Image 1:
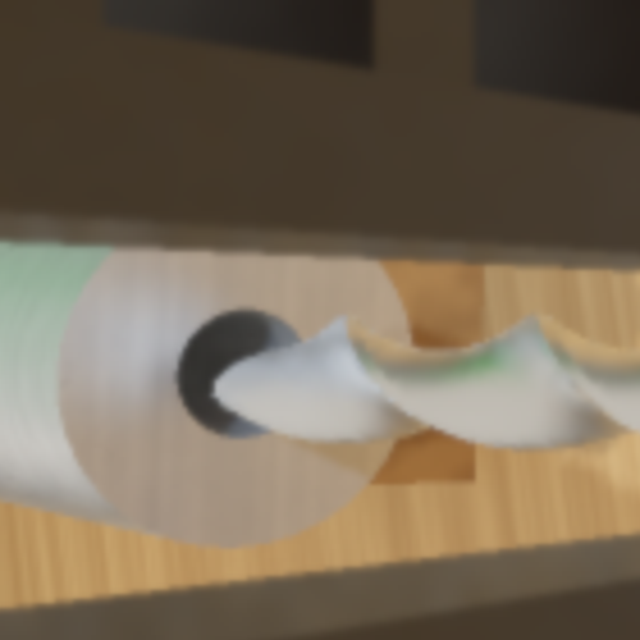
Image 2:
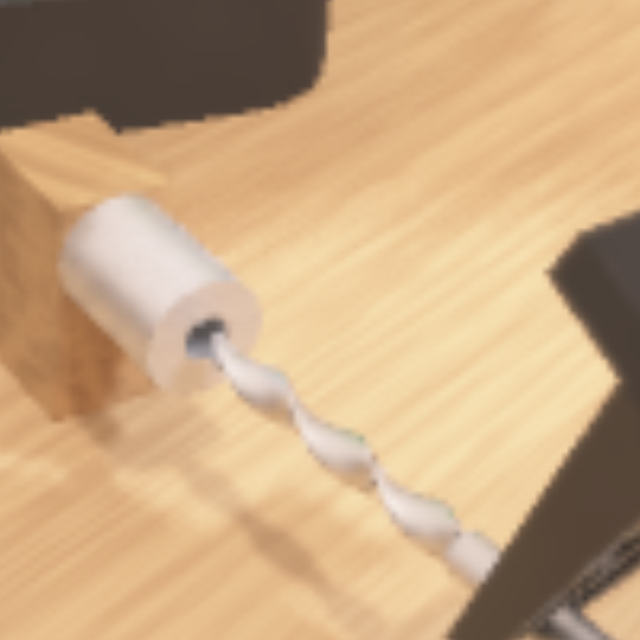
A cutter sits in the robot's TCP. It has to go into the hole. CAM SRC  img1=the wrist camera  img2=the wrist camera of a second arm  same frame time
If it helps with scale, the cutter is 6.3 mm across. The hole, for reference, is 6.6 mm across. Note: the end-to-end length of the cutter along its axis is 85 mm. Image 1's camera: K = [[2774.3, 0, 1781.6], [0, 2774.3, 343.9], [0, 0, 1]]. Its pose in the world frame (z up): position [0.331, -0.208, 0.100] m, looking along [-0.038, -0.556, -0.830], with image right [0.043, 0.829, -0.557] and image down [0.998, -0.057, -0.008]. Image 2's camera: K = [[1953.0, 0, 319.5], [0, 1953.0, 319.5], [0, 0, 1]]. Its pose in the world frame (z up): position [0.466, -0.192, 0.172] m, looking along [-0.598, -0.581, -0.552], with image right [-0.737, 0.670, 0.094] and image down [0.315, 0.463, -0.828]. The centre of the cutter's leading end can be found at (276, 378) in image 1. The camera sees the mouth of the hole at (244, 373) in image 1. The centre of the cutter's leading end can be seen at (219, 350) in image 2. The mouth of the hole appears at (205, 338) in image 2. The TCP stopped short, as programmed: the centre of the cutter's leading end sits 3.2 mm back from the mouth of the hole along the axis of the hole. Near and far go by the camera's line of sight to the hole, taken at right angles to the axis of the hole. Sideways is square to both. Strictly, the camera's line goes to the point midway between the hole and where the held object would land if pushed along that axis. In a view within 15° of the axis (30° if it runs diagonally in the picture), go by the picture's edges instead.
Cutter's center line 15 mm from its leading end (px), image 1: (445, 380)
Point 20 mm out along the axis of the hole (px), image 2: (290, 420)
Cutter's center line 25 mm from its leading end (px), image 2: (340, 450)
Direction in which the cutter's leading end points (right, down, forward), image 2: [-0.63, -0.48, 0.61]
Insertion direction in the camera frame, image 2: [-0.57, -0.50, 0.65]
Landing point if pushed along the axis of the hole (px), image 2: (206, 338)
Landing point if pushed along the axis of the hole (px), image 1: (242, 372)

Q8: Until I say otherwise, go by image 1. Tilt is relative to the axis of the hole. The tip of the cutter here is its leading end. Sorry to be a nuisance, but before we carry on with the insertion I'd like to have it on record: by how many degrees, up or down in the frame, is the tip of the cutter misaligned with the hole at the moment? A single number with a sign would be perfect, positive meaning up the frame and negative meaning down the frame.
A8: -4.3°

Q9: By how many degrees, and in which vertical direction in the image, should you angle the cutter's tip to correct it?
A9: 4.3° up

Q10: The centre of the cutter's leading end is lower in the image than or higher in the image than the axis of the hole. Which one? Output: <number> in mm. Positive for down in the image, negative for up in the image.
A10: 0.0

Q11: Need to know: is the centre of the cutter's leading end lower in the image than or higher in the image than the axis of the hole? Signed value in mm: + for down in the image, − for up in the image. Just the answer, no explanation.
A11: 0.0

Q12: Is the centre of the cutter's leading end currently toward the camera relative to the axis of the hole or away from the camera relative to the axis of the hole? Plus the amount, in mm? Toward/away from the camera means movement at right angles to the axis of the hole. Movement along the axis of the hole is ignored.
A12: Toward, 0.1 mm
